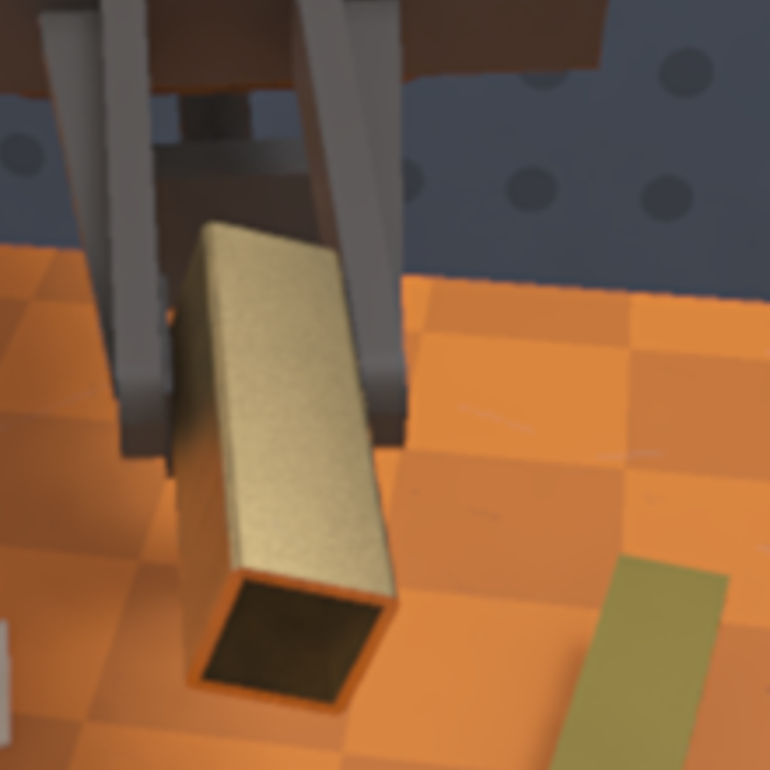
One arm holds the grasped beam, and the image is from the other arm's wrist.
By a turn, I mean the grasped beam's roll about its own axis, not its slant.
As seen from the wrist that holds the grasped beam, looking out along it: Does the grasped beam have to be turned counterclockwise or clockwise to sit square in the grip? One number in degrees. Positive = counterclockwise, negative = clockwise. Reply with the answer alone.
-18.0
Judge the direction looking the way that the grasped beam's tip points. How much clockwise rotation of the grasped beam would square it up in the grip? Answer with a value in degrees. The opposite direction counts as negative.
18.0
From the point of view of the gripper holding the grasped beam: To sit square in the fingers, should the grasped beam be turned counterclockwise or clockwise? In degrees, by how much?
18.0 degrees clockwise
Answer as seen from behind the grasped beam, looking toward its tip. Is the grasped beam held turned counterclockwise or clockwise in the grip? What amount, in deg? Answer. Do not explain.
18.0 degrees counterclockwise
